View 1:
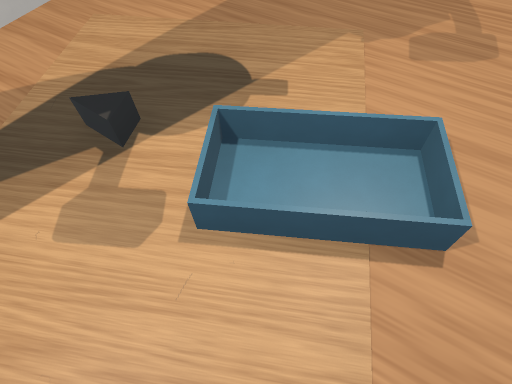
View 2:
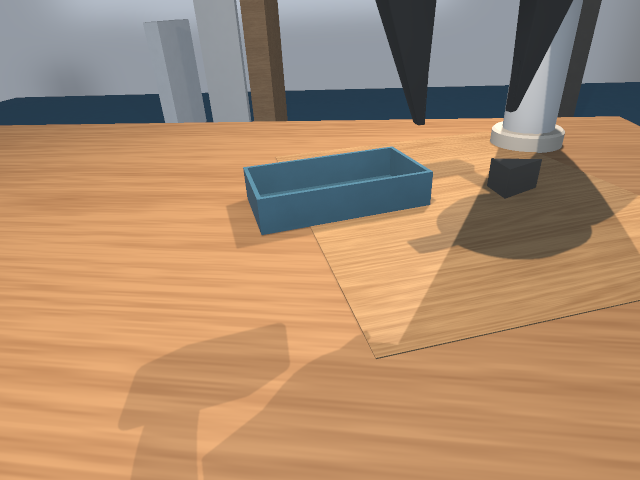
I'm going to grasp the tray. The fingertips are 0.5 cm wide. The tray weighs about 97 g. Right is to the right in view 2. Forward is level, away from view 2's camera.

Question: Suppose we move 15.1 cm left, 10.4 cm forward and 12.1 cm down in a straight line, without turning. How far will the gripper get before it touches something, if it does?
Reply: About 13.1 cm
